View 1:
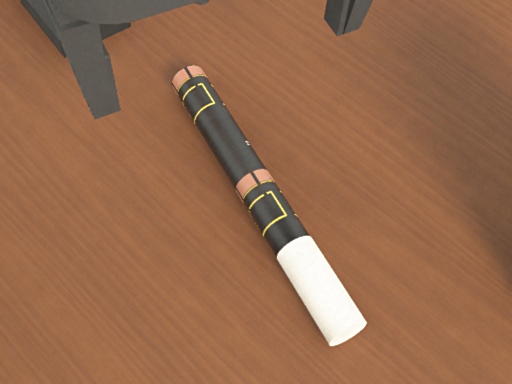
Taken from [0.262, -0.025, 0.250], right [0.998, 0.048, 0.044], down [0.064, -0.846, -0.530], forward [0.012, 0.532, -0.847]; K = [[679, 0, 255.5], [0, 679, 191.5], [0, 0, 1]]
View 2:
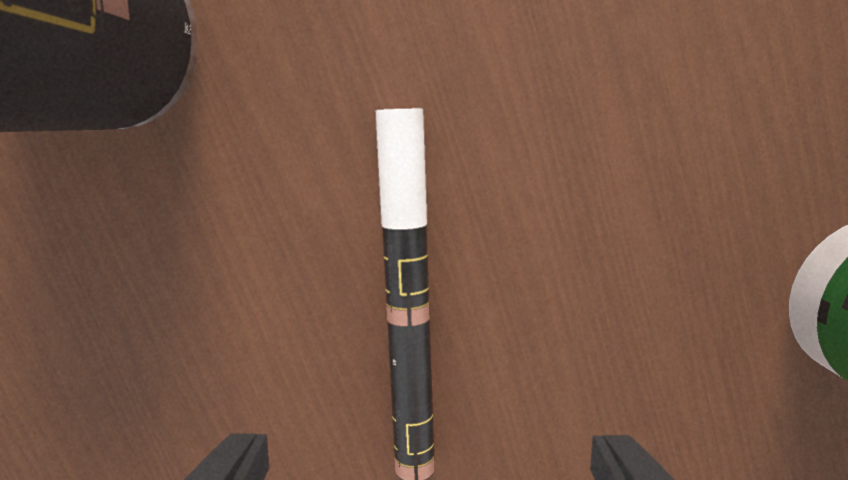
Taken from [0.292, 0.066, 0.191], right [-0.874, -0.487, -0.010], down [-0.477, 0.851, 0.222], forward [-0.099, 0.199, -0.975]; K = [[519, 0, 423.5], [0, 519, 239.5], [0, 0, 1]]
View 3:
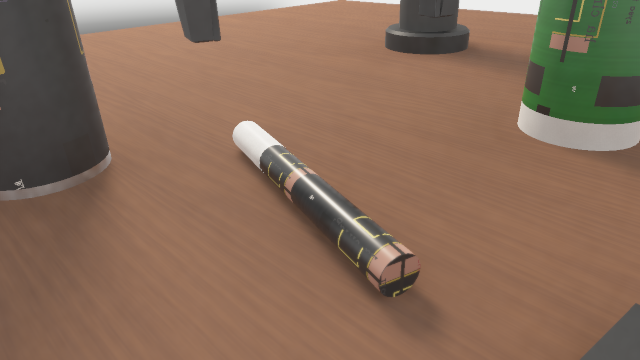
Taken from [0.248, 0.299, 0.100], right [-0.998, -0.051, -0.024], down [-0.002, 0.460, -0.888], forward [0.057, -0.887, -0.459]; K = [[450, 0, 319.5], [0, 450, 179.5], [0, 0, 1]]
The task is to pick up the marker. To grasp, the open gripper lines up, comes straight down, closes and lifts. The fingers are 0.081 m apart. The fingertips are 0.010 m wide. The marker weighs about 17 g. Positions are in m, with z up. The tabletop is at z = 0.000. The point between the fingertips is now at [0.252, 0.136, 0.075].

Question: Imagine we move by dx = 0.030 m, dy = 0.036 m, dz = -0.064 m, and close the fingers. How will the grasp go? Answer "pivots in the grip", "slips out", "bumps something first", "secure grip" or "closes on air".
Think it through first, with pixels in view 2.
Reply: Open fingertips: [206, 385] and [419, 386]
Their height above the table: 0.012 m
Way in: a finger hits the marker at [420, 401].
Answer: bumps something first

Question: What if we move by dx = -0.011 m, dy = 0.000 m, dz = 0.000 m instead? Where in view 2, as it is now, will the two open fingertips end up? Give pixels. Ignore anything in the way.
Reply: [308, 469] and [627, 471]

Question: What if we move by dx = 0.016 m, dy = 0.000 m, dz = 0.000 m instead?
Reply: [210, 422] and [536, 423]

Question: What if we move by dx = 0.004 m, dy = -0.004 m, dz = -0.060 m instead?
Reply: [314, 335] and [538, 335]

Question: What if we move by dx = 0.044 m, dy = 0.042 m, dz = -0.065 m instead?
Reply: [169, 380] and [381, 380]
